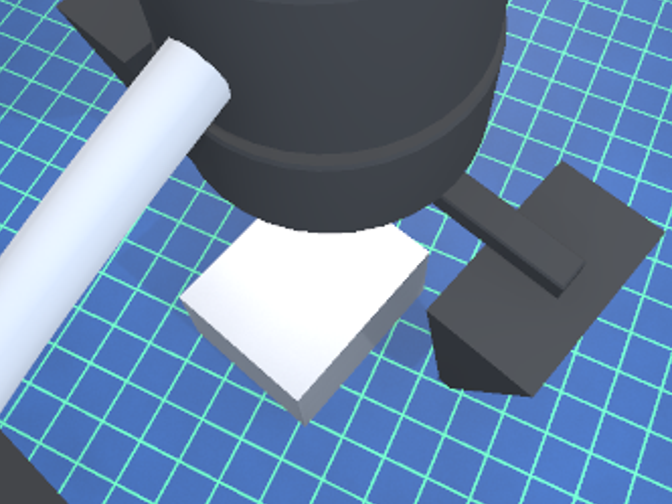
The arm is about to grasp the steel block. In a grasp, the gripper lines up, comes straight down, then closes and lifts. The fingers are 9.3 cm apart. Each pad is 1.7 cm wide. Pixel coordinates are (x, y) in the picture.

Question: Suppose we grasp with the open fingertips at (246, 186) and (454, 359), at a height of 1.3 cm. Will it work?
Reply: Yes.
